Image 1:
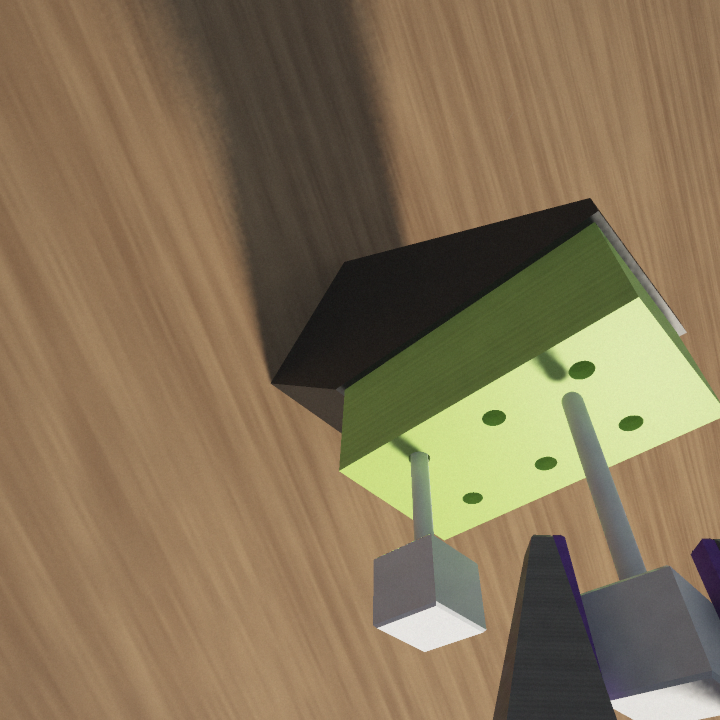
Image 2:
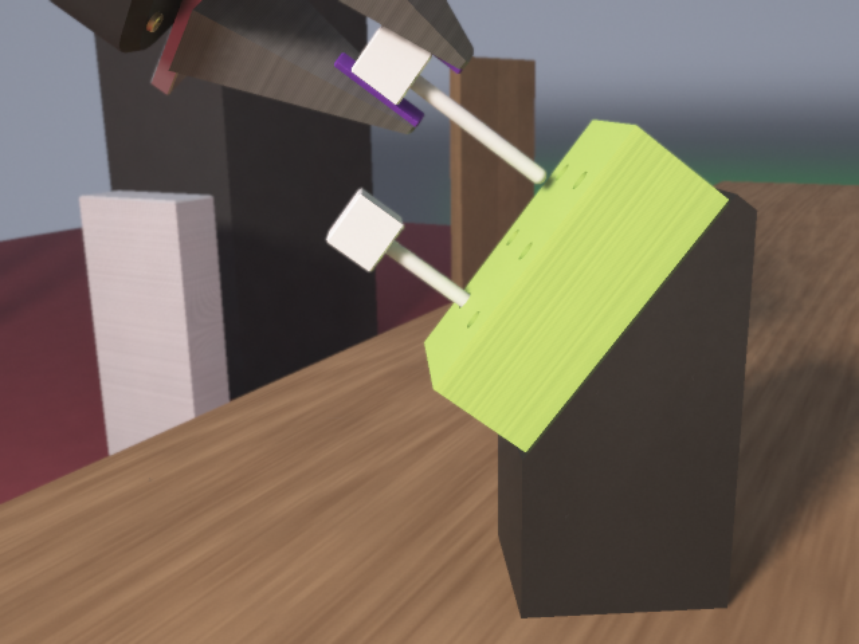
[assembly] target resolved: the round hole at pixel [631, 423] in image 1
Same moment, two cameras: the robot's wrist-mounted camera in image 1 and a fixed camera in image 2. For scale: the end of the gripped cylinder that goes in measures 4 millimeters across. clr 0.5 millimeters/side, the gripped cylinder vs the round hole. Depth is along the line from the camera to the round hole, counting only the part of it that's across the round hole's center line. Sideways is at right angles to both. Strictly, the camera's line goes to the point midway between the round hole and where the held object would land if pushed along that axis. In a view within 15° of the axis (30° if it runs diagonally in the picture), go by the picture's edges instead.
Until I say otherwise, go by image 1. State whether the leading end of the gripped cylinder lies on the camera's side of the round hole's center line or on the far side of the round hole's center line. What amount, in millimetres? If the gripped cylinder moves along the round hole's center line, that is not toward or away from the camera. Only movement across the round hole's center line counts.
17.2 mm to the camera's side

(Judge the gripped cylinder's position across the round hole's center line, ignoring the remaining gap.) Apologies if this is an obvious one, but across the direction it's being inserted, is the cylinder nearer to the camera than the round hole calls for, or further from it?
nearer

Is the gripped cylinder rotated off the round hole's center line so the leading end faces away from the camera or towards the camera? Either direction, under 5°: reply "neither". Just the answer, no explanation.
neither
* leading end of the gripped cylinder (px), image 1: [569, 394]
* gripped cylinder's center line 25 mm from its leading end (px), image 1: [608, 504]
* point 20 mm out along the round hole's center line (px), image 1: [666, 504]
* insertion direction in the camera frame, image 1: [0.03, -0.66, 0.75]
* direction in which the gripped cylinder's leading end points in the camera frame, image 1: [0.03, -0.67, 0.74]
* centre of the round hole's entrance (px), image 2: [579, 180]
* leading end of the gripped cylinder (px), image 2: [544, 180]
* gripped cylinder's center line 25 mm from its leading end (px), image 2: [465, 120]
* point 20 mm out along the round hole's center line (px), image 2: [511, 127]
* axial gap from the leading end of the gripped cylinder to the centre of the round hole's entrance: 2.7 mm
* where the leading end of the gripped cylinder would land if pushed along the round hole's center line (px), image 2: [552, 186]
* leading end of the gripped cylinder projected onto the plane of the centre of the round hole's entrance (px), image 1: [566, 385]
